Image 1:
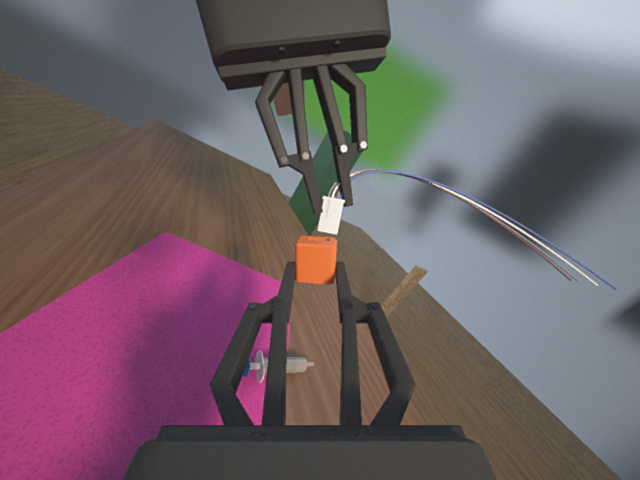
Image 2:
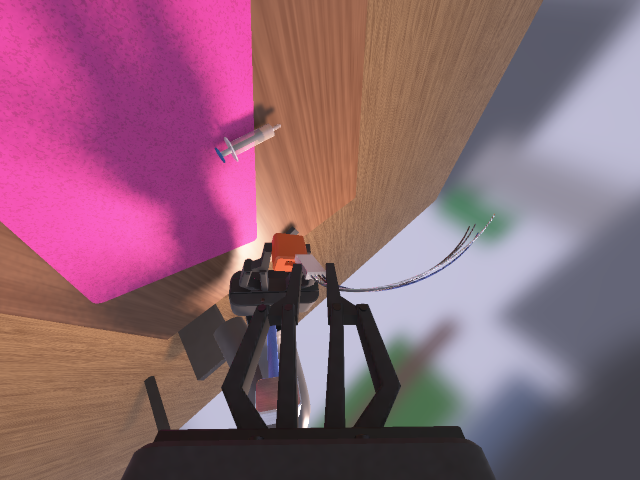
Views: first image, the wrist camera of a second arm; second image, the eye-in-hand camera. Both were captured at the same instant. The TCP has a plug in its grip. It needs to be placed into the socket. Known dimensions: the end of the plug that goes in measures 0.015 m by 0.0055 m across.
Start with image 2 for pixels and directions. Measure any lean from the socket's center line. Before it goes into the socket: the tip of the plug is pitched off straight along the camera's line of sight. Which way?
Away from the lens
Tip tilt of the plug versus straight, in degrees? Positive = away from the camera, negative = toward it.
+14°
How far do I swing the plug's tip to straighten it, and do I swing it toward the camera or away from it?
14°, toward the camera
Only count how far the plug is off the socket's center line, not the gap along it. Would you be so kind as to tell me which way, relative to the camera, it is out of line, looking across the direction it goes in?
Toward the camera
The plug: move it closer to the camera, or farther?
Farther
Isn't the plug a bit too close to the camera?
Yes
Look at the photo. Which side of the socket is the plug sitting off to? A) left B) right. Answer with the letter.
B
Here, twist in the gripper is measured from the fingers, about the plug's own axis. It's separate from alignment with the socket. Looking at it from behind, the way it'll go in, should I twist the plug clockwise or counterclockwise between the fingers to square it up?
counterclockwise
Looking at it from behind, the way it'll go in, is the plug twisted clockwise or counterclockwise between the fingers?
clockwise
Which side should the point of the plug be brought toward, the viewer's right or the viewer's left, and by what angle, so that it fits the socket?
The viewer's right, 14°
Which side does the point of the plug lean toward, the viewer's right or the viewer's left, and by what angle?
The viewer's left, 14°
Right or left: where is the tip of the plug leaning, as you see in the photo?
left
